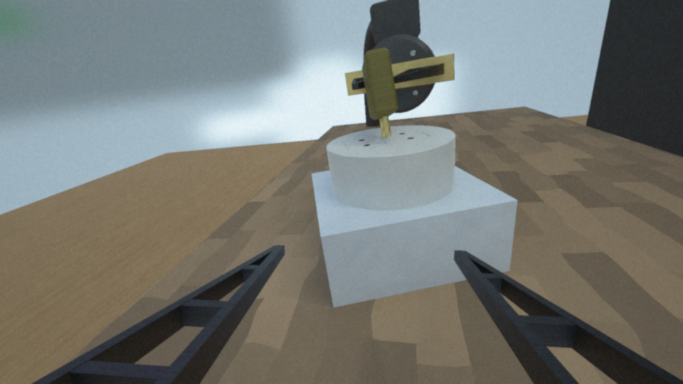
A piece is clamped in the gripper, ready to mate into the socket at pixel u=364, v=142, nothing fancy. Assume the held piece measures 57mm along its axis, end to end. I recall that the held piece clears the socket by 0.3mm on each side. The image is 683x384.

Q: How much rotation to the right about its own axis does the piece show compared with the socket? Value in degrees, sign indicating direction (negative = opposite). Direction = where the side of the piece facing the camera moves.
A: -7
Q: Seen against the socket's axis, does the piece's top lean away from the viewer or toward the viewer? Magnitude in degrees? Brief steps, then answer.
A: If it were straight, the piece would be seen about 78° from end-on
It's seen about 90° from end-on
Its top leans 90 - 78 = 12° away from the viewer, so its lower end points toward the viewer
So: Away, 12°
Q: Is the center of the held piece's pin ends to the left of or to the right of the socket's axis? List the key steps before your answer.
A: Lower end at [386, 136], socket at [364, 142]
Gap along the axis ≈ 2.6 mm
Pushed straight in, it lands at [387, 140]
Its miss has a component of 23.0 px to the right
Scale that way ≈ 1.34 px/mm
Offset = 23.0 / 1.34 = 17.2 mm
So: Right
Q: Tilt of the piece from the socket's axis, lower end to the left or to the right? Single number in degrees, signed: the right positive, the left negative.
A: 5
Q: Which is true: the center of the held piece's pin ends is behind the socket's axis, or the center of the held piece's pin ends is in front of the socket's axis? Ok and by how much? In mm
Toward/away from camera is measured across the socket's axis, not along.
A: Can't tell exactly from this view: probably between 8.0 mm in front and 6.0 mm behind. A closer look or another angle would help.
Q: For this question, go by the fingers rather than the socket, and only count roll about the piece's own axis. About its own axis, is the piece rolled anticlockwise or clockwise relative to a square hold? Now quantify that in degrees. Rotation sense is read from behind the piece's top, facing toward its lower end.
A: Anticlockwise, 19°
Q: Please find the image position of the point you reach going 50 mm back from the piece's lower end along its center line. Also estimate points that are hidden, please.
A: [375, 67]
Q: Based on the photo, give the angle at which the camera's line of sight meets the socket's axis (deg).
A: 77°
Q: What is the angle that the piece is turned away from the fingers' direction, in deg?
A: 79°
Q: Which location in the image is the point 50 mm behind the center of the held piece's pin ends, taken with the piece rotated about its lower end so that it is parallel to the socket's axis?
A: [381, 64]
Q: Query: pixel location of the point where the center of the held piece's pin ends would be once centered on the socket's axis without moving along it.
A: [363, 139]
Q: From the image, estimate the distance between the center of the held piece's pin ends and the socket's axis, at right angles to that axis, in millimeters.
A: 17.2 mm
